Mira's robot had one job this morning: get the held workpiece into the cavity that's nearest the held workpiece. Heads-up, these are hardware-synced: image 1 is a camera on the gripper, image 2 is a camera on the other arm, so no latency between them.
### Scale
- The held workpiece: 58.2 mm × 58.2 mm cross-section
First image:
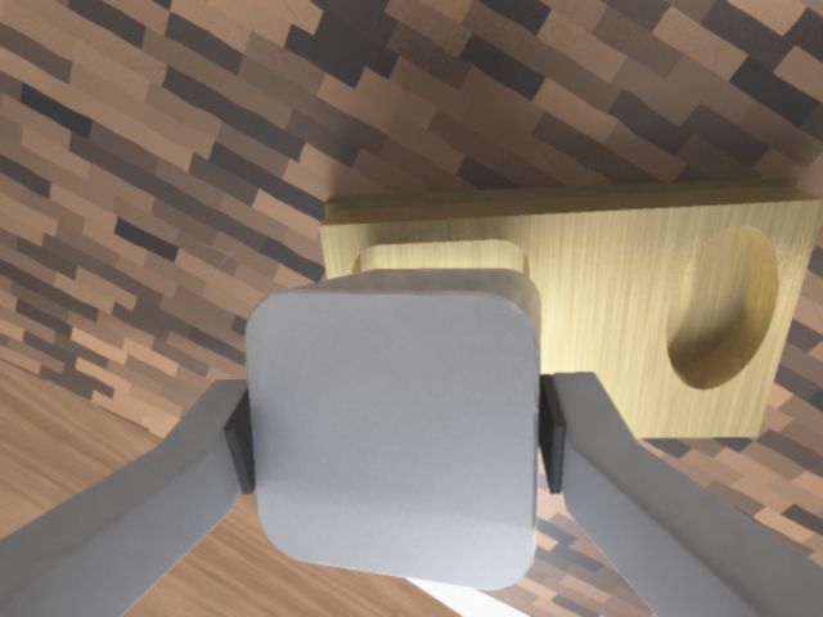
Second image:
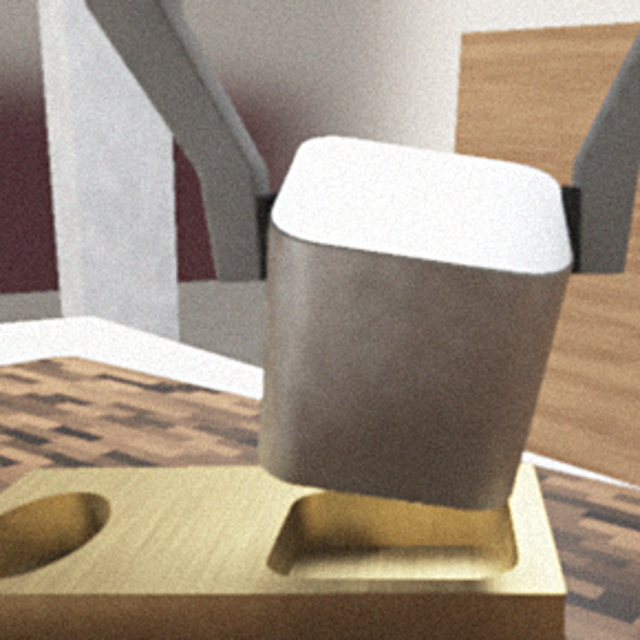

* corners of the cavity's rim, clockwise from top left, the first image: (347, 246), (530, 237), (526, 391), (367, 394)
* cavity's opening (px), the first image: (441, 323)
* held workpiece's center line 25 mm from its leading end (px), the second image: (406, 334)
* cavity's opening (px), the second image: (396, 529)
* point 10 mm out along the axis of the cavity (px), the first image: (441, 337)
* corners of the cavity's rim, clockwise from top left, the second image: (296, 490), (508, 489), (523, 577), (257, 578)
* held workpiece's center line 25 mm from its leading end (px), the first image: (421, 390)
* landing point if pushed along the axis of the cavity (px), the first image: (442, 323)
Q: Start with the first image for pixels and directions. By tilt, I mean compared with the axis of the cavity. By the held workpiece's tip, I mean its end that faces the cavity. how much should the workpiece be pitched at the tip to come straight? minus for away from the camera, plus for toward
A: +17°
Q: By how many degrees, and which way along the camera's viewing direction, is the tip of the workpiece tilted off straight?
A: 17° away from the camera
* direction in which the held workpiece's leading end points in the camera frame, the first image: [0.26, -0.15, 0.95]
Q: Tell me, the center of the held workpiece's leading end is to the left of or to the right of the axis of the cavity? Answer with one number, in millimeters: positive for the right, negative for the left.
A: 0.3
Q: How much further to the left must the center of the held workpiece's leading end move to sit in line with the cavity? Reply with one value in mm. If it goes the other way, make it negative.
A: 0.3
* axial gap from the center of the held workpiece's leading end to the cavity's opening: 26.5 mm
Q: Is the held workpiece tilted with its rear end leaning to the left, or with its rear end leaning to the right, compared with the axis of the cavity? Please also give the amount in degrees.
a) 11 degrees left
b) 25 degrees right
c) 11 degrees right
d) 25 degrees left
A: a
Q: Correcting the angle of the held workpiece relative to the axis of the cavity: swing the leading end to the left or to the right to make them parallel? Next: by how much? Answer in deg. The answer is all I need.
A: 11 degrees left
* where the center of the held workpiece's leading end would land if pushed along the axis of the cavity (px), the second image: (395, 529)
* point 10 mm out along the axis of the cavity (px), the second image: (395, 491)
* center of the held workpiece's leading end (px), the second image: (392, 426)
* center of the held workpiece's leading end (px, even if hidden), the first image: (440, 365)
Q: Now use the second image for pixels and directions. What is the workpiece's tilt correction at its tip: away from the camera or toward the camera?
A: The tip needs 19° toward the camera.
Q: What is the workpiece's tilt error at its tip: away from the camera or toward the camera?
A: The tip is off by 19° away from the camera.
